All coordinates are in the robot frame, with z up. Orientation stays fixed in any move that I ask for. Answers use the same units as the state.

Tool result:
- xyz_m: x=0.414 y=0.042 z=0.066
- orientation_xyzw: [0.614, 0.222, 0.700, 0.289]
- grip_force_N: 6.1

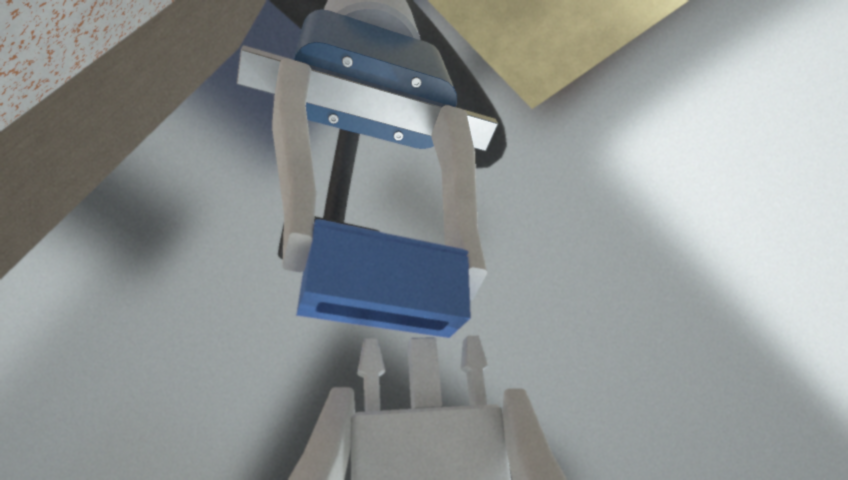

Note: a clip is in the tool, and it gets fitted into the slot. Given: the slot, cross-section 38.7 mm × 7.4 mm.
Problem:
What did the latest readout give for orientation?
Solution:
[0.614, 0.222, 0.700, 0.289]

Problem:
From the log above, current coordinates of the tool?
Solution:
x=0.414 y=0.042 z=0.066
